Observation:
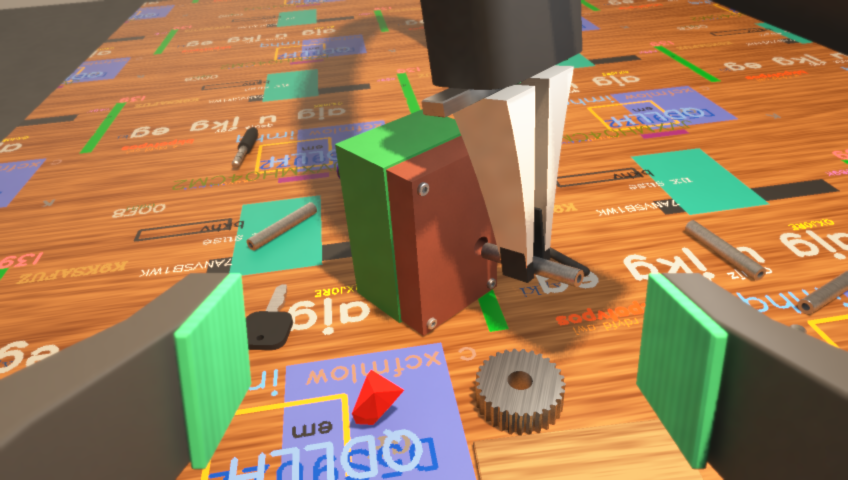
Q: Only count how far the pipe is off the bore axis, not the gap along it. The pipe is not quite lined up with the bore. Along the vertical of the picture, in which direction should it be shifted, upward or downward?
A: Upward
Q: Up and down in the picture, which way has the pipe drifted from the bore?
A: Down
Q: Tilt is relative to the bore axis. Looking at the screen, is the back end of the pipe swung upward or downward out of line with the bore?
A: upward
